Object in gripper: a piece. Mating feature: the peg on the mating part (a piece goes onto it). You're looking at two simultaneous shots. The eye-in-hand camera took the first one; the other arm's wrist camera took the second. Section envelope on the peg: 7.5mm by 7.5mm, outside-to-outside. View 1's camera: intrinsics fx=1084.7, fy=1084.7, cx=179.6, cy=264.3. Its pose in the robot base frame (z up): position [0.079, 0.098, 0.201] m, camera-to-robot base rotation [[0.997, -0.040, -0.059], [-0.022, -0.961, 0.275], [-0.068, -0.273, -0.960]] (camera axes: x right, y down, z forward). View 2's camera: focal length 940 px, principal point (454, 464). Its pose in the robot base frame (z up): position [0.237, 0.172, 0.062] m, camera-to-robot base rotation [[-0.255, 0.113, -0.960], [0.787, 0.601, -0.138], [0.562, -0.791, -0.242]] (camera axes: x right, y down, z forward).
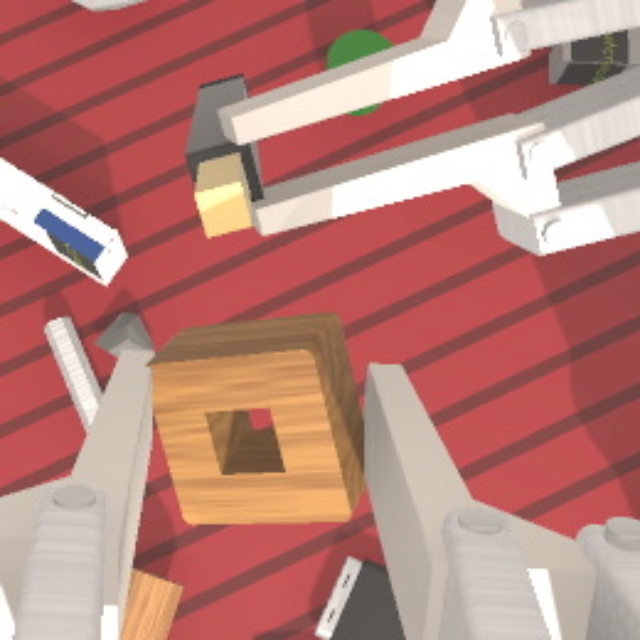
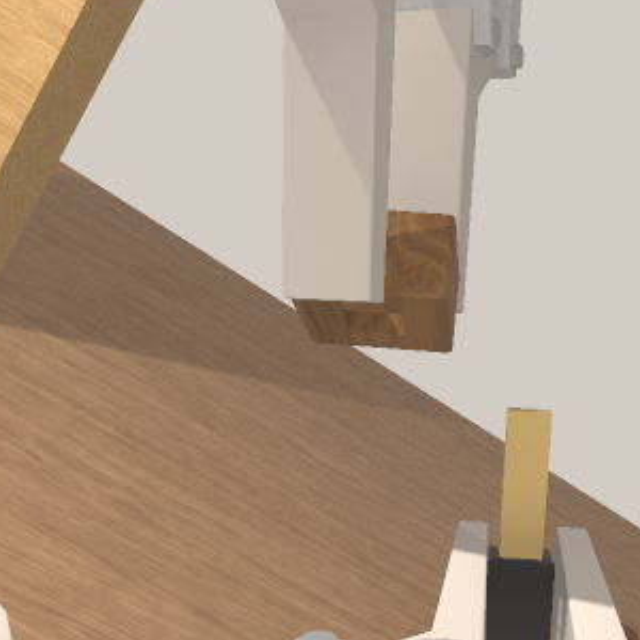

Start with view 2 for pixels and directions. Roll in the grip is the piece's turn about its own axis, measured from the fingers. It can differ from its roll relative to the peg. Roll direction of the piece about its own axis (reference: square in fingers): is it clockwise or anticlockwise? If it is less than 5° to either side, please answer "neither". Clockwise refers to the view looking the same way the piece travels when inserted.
Anticlockwise
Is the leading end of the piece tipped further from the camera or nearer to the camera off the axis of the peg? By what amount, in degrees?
20° nearer
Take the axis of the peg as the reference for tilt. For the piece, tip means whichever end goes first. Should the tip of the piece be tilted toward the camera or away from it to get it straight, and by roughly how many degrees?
Away from the camera, 20°
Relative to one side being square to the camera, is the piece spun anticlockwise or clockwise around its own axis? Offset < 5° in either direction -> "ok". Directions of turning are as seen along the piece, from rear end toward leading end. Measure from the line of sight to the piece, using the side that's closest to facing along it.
Clockwise
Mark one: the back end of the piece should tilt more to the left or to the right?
left
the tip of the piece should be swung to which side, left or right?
right
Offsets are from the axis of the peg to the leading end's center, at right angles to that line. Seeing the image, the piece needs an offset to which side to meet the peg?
The right
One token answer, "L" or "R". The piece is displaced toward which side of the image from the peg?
L
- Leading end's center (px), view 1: (275, 398)
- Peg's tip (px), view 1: (223, 210)
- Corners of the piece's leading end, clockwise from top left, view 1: (178, 327), (339, 310), (375, 470), (218, 477)
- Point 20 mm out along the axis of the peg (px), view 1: (222, 243)
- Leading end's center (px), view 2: (374, 322)
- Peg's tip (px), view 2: (529, 409)
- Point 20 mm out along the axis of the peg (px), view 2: (537, 293)
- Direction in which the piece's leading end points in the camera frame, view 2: [-0.09, 0.97, -0.21]
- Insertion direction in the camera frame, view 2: [-0.06, 0.99, 0.13]
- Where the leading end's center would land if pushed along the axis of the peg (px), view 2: (370, 401)
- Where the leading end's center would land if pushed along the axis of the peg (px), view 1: (272, 365)
